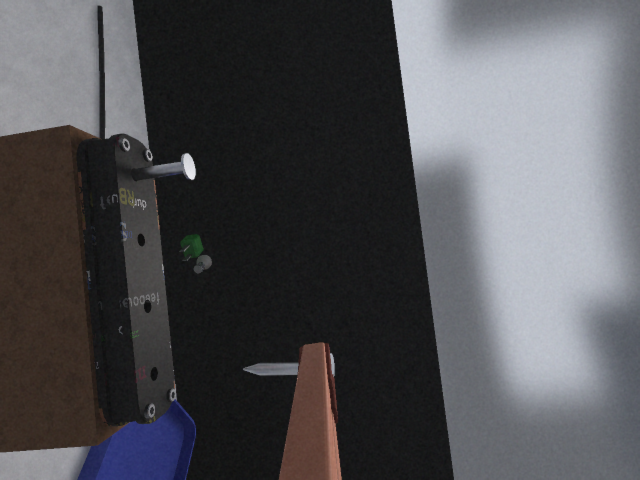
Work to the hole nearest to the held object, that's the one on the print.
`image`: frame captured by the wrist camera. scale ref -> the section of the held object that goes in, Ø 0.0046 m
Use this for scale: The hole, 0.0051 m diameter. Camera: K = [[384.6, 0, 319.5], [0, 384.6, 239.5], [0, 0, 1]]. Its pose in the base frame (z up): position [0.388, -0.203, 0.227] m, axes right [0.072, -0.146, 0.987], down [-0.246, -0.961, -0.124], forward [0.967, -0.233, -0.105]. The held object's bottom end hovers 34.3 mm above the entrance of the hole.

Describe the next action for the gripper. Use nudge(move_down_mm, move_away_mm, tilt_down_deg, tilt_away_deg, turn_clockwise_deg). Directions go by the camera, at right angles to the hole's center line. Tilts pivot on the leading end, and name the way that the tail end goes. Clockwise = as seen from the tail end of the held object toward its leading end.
nudge(-1.3, -2.4, -4, 7, 0)
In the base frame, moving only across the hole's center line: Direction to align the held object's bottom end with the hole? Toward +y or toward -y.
+y
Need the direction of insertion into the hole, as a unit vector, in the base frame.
[0.00, 0.00, -1.00]
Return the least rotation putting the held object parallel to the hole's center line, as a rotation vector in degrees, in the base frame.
[0, 8, 0]
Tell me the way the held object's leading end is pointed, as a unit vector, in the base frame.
[0.14, 0.00, -0.99]
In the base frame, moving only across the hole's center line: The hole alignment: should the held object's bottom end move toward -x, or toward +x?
-x
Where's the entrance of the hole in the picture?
(154, 373)
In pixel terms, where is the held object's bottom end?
(243, 369)
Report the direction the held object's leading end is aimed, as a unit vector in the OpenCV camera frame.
[-0.97, 0.09, 0.24]
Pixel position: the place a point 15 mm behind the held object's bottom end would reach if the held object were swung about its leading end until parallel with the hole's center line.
(282, 365)
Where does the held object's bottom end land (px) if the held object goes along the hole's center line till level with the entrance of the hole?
(157, 377)
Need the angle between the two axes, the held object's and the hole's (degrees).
8 degrees
